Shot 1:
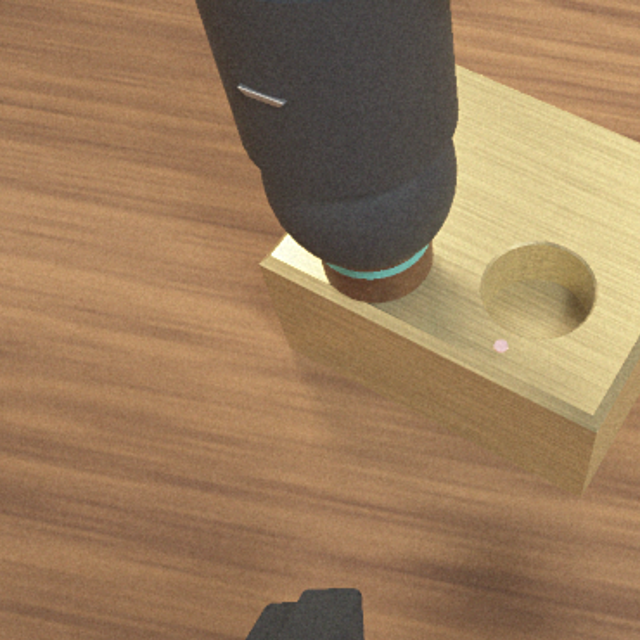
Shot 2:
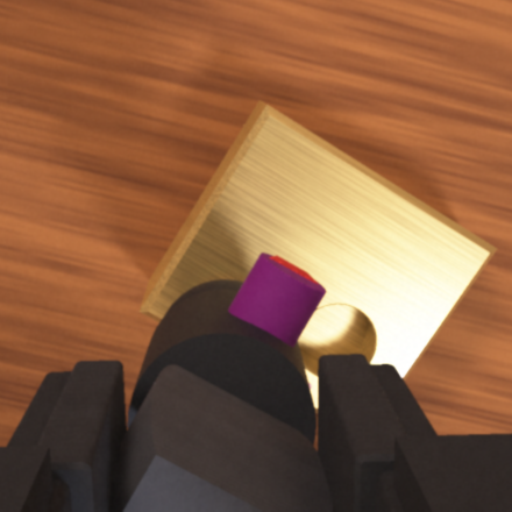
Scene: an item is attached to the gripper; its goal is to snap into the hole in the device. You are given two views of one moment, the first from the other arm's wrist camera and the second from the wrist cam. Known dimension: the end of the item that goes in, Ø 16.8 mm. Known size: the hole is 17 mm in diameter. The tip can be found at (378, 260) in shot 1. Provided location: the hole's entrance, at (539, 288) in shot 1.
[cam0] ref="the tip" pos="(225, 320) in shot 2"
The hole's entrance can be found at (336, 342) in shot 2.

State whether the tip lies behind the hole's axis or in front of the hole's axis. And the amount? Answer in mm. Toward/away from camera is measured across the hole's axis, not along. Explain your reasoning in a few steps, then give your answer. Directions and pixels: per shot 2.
Shot 2: tip at (225, 320), hole at (336, 342)
Shot 1: tip at (378, 260), hole at (539, 288)
Let g be the gap along the axis, d the offset away from shot 2's camera, and s the offset to the right in shot 2
s ≈ -21.9 mm
In shot 2 it looks -13.5 mm out along the axis: 0.38 g + 0.91 d + 0.16 s = -13.5
In shot 1 it looks 2.1 mm out along the axis: 0.57 g - 0.76 d + 0.31 s = 2.1
Solving: g = 0.6 mm, d = -11.2 mm
So: in front, 11.2 mm
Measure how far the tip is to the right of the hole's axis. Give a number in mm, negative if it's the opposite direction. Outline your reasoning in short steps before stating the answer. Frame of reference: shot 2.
Tip at (225, 320), hole at (336, 342)
Gap along the axis ≈ 0.6 mm
Pushed straight in, it lands at (225, 319)
Its miss has a component of 101.8 px to the left
Scale that way ≈ 4.65 px/mm
Offset = 101.8 / 4.65 = 21.9 mm
So: -21.9
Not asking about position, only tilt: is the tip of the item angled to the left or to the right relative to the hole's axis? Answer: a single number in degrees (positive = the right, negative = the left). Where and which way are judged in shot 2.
1
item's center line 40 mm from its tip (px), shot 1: (333, 34)
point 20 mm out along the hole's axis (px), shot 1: (546, 201)
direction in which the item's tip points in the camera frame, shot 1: [0.00, 0.49, 0.87]
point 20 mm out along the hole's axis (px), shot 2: (353, 380)
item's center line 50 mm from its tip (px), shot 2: (222, 413)
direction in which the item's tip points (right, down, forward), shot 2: [0.01, -0.16, 0.99]
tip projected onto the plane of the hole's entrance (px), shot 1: (379, 263)
